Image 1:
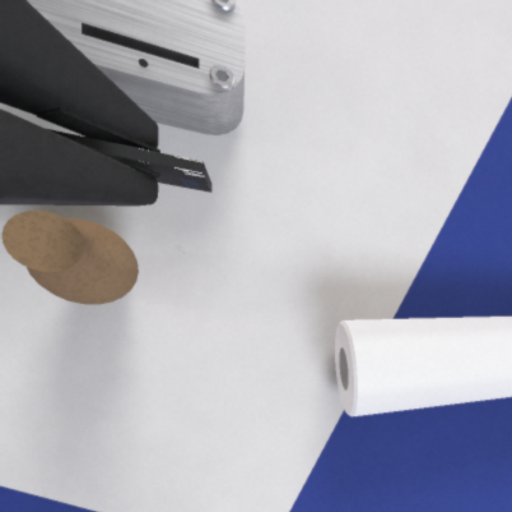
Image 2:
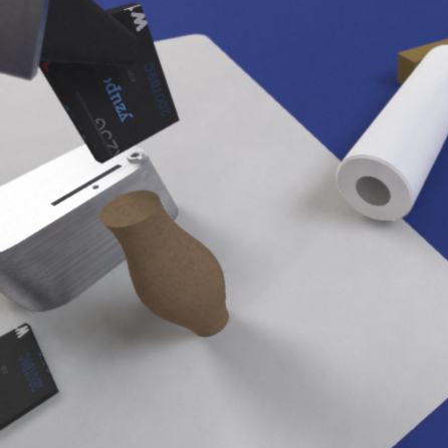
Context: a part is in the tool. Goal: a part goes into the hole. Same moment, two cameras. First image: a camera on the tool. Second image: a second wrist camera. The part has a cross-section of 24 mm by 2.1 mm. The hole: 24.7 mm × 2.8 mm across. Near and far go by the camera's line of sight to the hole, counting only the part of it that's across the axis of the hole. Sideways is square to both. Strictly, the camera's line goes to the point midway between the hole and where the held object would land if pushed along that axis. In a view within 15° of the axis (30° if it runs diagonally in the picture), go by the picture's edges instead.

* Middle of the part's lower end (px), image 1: (147, 175)
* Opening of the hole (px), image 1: (143, 46)
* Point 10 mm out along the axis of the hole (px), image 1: (136, 24)
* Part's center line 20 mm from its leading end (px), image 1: (129, 161)
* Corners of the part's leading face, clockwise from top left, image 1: (74, 156), (211, 183), (211, 192), (75, 167)
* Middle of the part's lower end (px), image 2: (141, 139)
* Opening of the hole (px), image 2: (88, 183)
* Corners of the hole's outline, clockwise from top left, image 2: (49, 203), (117, 164), (122, 166), (54, 206)
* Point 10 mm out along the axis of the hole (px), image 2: (70, 161)
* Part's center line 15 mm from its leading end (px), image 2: (119, 90)
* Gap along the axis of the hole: 2.86 cm
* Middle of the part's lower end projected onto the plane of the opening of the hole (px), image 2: (183, 212)
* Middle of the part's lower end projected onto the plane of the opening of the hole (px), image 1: (165, 208)
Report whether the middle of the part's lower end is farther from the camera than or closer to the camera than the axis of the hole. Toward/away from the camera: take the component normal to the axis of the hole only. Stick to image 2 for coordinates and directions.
Closer
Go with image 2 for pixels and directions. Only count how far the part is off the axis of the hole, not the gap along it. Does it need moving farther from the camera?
Yes.
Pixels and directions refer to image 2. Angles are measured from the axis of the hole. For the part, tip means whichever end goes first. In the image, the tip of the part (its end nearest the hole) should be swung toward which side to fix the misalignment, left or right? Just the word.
right
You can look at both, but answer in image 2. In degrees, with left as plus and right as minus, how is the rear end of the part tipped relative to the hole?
-3.5°
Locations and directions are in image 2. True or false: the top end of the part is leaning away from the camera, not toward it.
False
